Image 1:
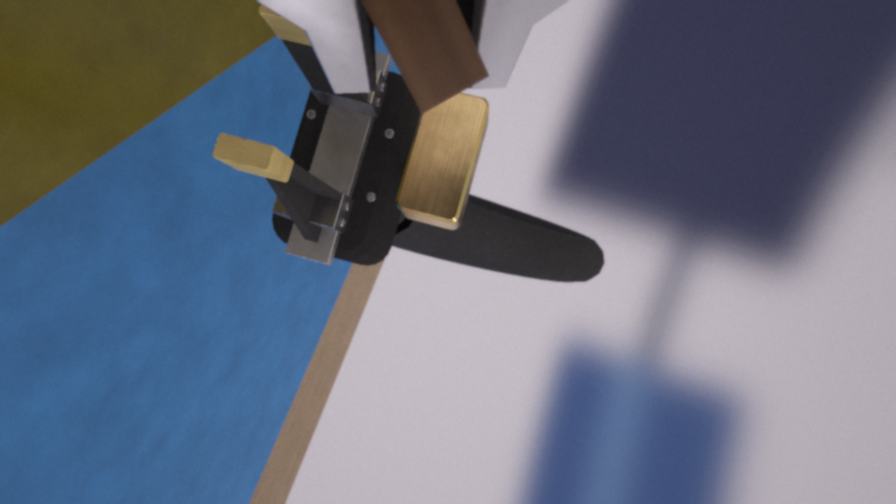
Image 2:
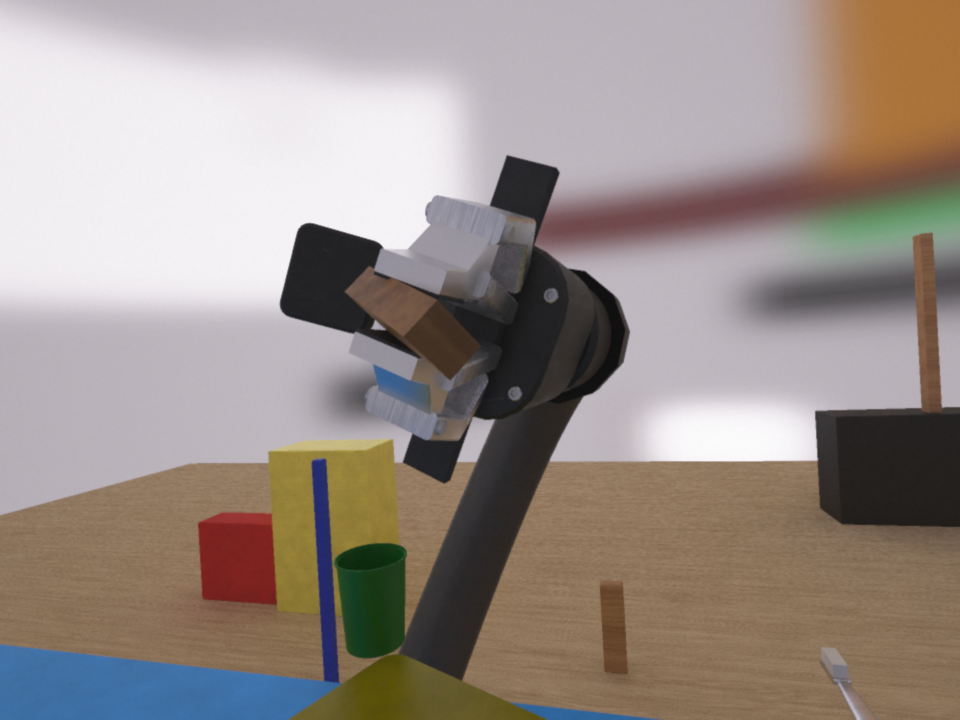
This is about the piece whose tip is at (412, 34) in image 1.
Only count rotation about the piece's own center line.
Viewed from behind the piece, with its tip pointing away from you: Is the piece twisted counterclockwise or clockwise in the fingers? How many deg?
counterclockwise, 27 deg

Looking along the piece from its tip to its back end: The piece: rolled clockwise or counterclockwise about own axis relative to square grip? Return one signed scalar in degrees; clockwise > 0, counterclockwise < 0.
27

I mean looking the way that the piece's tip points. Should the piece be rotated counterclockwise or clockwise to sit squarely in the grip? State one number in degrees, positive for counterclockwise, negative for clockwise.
-27

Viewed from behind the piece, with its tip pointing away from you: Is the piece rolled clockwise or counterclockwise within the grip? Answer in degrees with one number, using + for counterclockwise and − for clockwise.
27
